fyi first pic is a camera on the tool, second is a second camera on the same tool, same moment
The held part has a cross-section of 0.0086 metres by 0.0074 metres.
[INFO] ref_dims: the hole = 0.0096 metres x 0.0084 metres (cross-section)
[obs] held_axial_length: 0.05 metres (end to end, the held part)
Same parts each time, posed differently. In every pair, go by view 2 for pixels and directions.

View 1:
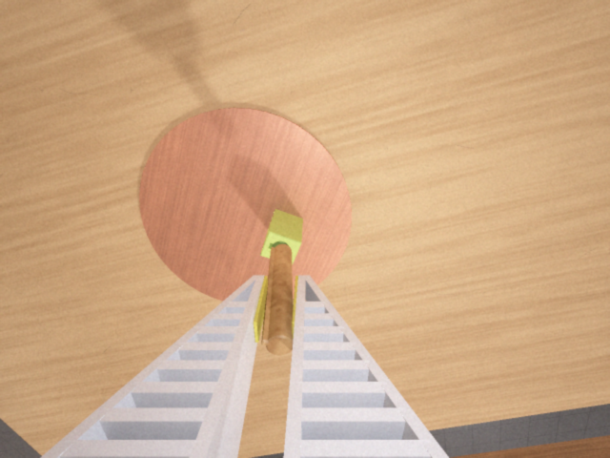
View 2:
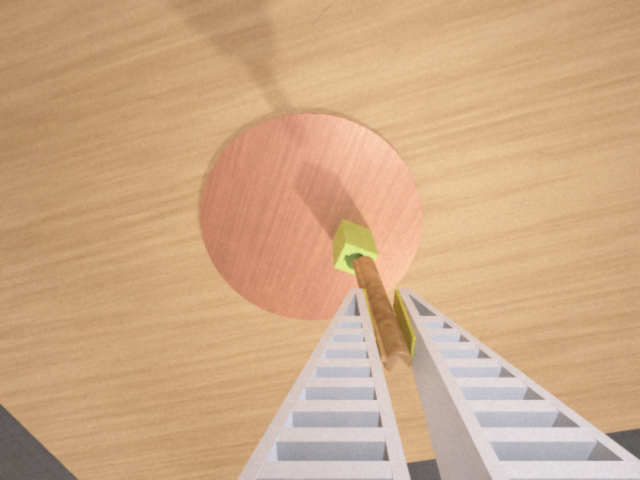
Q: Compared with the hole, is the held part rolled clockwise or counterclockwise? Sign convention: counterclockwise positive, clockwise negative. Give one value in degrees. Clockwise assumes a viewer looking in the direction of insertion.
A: 2.3
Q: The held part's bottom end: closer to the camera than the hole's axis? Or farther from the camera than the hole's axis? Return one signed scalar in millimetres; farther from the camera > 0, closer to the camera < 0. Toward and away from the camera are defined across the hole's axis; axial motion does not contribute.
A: -4.7
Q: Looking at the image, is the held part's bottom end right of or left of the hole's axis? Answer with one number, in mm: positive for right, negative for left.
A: 3.2
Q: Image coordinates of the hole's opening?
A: (356, 261)
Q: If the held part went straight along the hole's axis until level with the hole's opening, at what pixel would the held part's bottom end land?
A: (361, 250)

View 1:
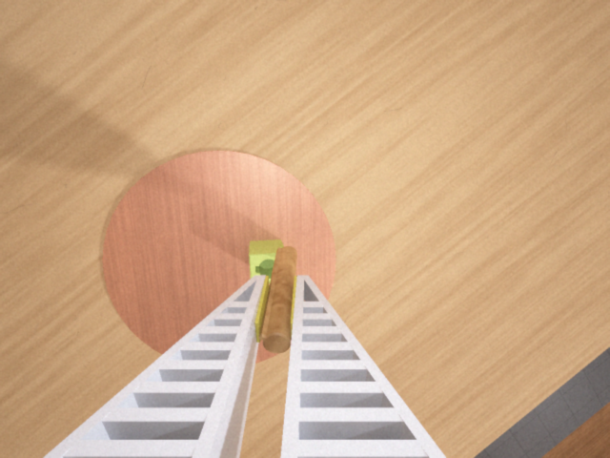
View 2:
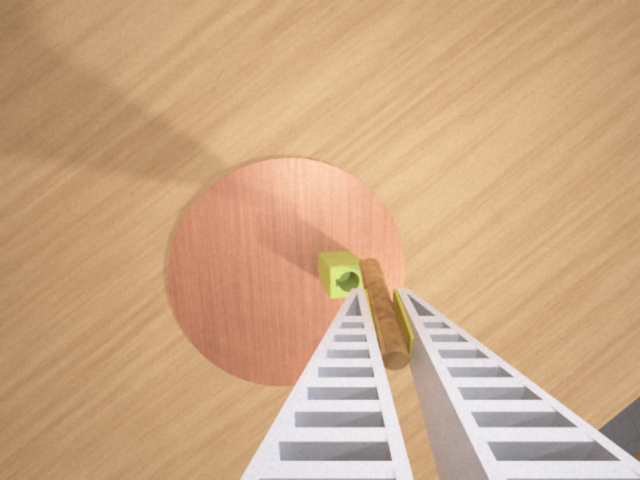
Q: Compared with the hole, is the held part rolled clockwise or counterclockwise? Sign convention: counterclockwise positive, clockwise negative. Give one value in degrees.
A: -30.3
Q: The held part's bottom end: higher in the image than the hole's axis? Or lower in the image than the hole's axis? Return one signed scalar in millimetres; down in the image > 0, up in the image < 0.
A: -6.5
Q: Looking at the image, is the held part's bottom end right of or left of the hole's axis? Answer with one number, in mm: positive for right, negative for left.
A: 8.1
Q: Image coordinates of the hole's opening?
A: (349, 281)
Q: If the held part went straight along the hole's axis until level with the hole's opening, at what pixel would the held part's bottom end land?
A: (369, 265)
